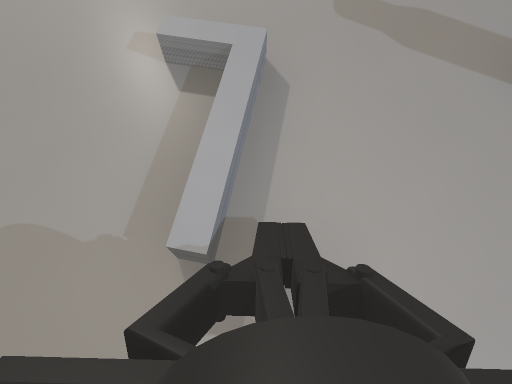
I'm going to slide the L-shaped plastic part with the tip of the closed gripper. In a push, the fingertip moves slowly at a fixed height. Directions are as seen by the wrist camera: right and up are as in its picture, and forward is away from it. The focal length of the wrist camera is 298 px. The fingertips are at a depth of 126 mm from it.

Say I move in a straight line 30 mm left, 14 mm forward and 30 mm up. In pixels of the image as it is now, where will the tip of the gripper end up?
(214, 167)

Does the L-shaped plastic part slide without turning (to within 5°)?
No.
